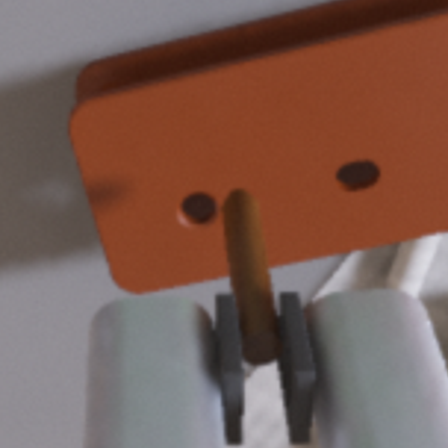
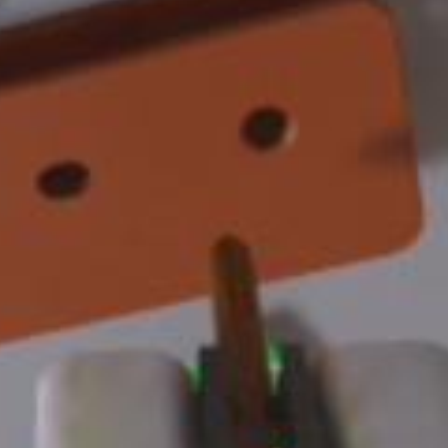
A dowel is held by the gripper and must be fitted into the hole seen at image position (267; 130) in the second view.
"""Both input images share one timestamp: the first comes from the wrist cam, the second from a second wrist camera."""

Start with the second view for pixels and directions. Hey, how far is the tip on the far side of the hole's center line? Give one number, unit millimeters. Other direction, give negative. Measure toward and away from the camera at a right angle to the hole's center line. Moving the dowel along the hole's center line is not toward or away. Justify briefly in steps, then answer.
The second view: tip at (227, 246), hole at (267, 130)
The first view: tip at (238, 197), hole at (197, 210)
Let g be the gap along the axis, d the offset away from the second view's camera, and s the offset to the right in the second view
s ≈ -6.5 mm
In the second view it looks 10.2 mm out along the axis: 0.49 g + 0.87 d + 0.03 s = 10.2
In the first view it looks -1.4 mm out along the axis: 0.45 g - 0.88 d + 0.17 s = -1.4
Solving: g = 10.8 mm, d = 5.9 mm
Answer: 5.9
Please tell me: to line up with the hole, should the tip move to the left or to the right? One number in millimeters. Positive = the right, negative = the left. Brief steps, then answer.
Tip at (227, 246), hole at (267, 130)
Gap along the axis ≈ 10.7 mm
Pushed straight in, it lands at (217, 192)
Its miss has a component of 62.3 px to the left
Scale that way ≈ 9.64 px/mm
Offset = 62.3 / 9.64 = 6.5 mm
Answer: 6.5
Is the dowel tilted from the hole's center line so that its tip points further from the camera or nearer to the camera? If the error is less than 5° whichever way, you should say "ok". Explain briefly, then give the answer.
If it were straight, the dowel would be seen about 33° from end-on
It's seen about 30° from end-on
Its tail end leans 33 - 30 = 3° nearer to the camera, so its tip points further from the camera
Answer: ok
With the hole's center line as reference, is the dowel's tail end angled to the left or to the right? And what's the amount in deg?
1° left
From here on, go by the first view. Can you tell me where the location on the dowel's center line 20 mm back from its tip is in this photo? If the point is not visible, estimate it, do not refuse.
(250, 283)
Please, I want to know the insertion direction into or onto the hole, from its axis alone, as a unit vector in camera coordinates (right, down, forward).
[0.08, -0.55, 0.83]
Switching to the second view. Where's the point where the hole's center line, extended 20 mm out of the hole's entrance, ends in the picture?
(293, 233)
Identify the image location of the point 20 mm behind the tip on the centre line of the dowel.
(242, 356)
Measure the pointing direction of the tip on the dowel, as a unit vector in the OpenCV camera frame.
[0.05, -0.59, 0.81]
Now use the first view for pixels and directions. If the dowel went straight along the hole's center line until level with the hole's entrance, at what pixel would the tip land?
(235, 162)
